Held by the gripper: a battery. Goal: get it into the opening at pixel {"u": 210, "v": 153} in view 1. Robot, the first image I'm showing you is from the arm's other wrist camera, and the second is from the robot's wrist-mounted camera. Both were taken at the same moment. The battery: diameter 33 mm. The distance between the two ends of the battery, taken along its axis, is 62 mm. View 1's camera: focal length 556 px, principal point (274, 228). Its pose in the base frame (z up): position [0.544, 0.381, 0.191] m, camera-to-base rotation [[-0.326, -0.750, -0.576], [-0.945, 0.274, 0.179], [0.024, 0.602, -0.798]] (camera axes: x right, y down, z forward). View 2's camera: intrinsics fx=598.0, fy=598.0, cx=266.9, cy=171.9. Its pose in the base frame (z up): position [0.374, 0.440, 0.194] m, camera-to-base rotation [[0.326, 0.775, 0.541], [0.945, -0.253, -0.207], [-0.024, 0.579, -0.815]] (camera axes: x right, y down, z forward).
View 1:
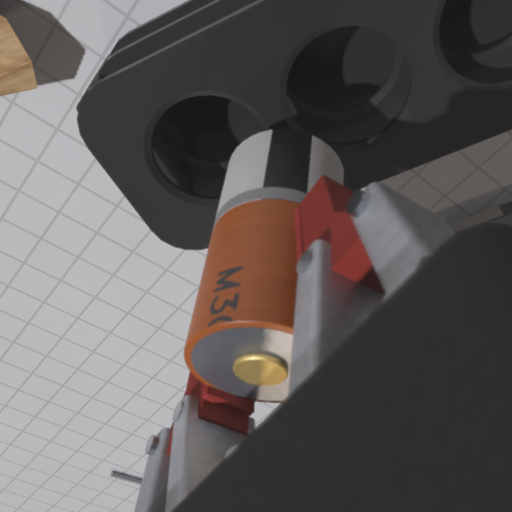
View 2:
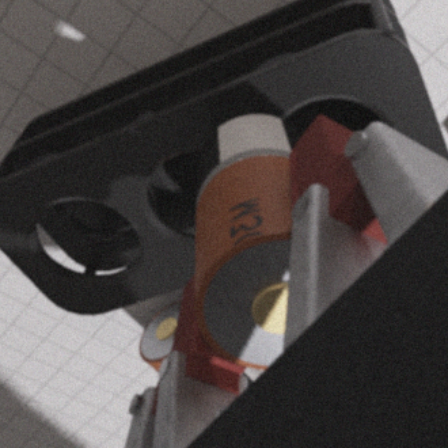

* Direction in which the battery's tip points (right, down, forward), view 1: [0.10, -0.72, 0.68]
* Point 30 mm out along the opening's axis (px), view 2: (339, 217)
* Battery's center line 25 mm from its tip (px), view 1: (277, 240)
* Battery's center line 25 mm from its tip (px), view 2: (264, 213)
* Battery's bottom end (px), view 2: (255, 169)
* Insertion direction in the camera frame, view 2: [0.02, -0.58, 0.82]
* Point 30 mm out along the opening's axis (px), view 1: (202, 211)
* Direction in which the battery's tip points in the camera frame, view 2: [-0.10, -0.43, 0.90]
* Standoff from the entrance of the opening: 10.9 mm
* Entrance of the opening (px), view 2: (331, 153)
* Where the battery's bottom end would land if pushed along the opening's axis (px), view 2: (257, 148)
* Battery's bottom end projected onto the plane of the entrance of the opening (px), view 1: (284, 156)
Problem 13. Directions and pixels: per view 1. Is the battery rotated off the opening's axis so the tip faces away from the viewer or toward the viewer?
Toward
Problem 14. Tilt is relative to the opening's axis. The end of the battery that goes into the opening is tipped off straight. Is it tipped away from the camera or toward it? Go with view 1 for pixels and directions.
toward
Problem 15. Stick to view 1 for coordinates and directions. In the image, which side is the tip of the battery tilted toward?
Right
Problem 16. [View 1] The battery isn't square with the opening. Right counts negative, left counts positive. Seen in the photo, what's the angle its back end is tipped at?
6°
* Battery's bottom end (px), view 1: (285, 175)
